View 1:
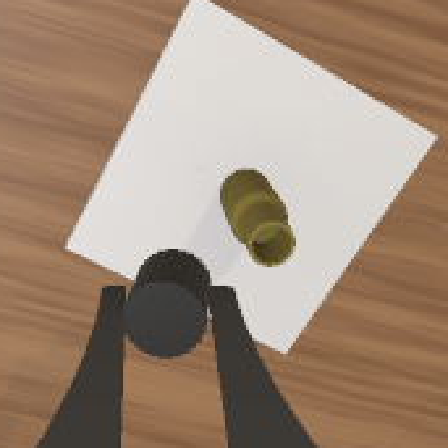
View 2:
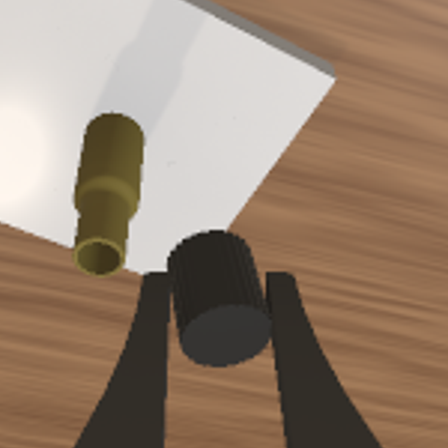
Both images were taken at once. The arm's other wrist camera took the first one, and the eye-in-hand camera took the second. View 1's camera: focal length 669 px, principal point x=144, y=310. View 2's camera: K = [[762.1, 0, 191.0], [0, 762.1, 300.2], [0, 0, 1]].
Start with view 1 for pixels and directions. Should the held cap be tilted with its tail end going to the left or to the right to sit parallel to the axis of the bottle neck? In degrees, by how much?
8° right
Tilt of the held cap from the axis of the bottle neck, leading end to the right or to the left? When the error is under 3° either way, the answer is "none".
Right
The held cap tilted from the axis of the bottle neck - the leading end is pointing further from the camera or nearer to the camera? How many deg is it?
3° further
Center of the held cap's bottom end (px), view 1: x=173, y=284
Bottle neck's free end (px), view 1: x=271, y=244
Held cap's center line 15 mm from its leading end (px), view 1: x=167, y=308
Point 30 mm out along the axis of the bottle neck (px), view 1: x=296, y=291
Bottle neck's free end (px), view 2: x=98, y=258
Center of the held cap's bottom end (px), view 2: x=209, y=262
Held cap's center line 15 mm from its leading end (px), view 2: x=221, y=313
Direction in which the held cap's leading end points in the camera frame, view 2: [-0.14, -0.72, 0.68]
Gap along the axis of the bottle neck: 8.9 mm
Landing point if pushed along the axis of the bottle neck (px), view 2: x=208, y=235
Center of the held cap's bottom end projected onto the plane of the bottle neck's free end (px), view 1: x=172, y=271
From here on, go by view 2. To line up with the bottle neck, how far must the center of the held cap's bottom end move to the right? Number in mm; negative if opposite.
-24.6
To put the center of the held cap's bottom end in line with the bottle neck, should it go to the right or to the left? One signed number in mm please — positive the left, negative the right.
+24.6
